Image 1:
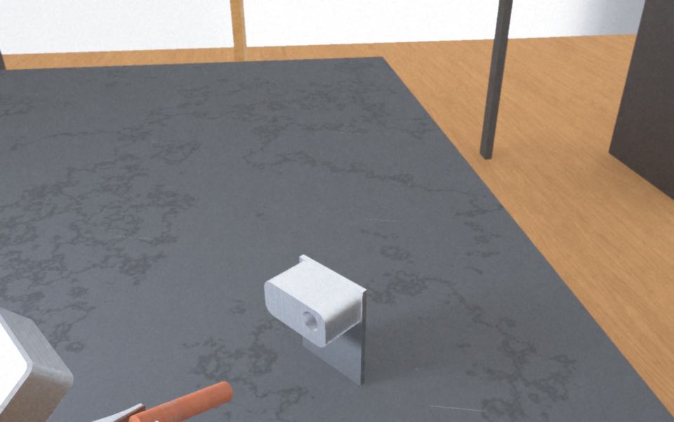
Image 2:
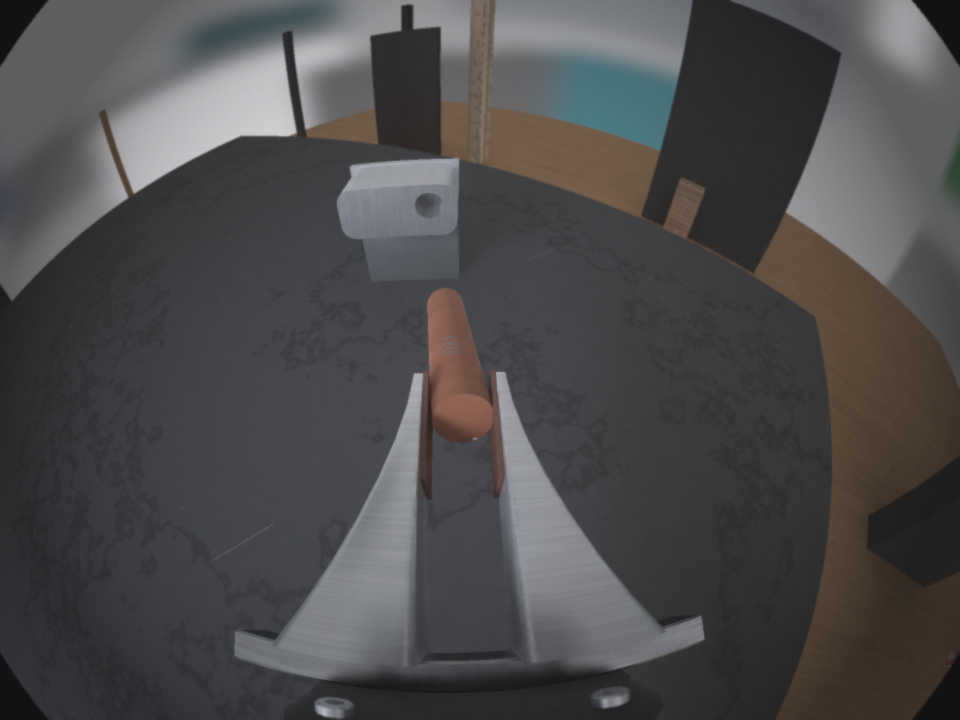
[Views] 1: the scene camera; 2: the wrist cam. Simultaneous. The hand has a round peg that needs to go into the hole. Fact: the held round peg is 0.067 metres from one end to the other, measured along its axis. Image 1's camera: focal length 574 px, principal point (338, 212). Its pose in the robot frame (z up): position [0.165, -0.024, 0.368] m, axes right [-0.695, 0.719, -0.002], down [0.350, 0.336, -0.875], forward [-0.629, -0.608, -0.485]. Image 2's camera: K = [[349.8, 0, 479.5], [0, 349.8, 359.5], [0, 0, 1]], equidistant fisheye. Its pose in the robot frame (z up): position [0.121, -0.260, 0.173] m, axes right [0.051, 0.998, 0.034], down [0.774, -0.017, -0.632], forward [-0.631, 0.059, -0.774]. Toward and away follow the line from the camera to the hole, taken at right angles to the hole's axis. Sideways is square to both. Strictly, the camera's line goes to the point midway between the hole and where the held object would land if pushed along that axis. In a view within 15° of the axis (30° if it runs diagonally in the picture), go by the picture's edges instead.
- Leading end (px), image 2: (445, 304)
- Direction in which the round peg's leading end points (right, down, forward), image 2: [-0.14, -0.50, 0.86]
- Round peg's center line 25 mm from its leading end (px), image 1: (195, 403)
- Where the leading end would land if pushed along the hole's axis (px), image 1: (320, 327)
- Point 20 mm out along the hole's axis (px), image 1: (290, 334)
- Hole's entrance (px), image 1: (310, 321)
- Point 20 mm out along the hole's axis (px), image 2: (426, 221)
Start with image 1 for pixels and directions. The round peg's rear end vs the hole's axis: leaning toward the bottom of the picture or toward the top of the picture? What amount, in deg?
Up, 10°
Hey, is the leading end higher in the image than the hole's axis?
No
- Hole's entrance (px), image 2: (429, 205)
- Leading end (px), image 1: (225, 391)
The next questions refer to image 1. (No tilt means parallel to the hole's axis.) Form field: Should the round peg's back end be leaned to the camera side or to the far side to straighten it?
The back end should be leaned 19° to the far side.
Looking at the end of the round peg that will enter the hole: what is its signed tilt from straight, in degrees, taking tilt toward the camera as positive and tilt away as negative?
-19°
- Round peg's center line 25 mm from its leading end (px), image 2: (449, 333)
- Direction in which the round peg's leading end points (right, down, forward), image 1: [0.59, -0.04, 0.81]
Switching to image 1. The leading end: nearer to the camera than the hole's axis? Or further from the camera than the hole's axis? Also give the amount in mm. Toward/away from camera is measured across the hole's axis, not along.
Nearer, 8 mm
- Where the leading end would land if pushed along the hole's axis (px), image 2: (449, 204)
